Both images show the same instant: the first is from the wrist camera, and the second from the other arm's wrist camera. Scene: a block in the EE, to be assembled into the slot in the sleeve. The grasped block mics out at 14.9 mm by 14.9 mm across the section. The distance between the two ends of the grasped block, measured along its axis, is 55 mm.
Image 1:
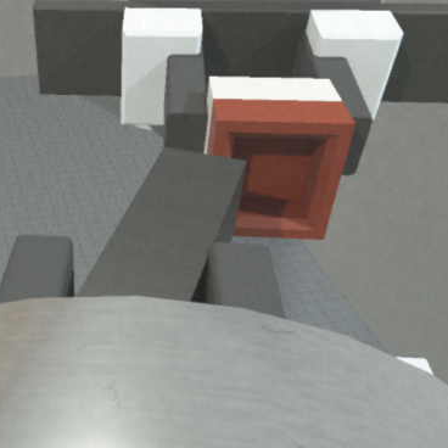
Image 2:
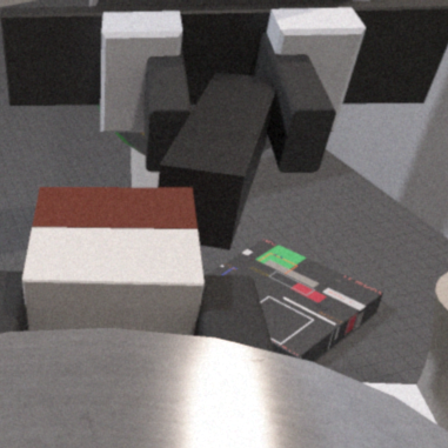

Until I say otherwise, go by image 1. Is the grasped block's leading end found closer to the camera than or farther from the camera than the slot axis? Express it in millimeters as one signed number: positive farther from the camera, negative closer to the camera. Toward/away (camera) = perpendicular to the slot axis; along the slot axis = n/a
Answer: -7.2
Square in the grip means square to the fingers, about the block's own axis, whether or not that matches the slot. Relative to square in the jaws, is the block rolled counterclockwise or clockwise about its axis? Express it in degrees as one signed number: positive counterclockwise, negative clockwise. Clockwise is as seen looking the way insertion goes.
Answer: +1
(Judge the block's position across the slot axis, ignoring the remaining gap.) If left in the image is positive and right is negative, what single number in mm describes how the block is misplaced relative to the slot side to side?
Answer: +13.4 mm
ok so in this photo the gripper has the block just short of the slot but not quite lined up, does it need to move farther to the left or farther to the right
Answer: farther to the right
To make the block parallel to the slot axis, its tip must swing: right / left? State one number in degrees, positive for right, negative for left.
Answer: -17
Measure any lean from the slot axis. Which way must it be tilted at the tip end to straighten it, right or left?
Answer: left
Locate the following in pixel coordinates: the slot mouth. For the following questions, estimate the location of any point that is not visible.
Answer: (273, 183)
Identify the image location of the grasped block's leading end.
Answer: (200, 189)
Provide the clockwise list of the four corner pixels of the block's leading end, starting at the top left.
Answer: (164, 146), (246, 160), (235, 229), (160, 214)
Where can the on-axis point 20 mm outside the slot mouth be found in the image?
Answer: (289, 238)
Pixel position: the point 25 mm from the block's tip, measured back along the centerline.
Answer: (161, 273)
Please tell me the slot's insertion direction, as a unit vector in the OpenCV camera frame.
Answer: [0.09, -0.64, 0.77]
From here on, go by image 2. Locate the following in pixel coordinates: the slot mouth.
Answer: (113, 248)
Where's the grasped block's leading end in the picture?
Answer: (195, 208)
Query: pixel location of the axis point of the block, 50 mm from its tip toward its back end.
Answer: (238, 113)
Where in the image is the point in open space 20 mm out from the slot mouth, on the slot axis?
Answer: (115, 187)
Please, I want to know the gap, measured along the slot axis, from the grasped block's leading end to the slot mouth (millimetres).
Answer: 8.7 mm
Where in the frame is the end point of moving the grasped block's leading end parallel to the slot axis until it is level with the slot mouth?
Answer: (199, 236)
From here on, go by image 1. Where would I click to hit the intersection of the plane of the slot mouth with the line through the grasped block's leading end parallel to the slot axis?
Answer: (198, 168)
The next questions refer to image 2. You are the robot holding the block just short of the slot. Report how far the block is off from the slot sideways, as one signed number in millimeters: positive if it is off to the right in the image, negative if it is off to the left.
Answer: +15.1 mm
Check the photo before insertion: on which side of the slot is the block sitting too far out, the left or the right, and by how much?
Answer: The right, 15.1 mm
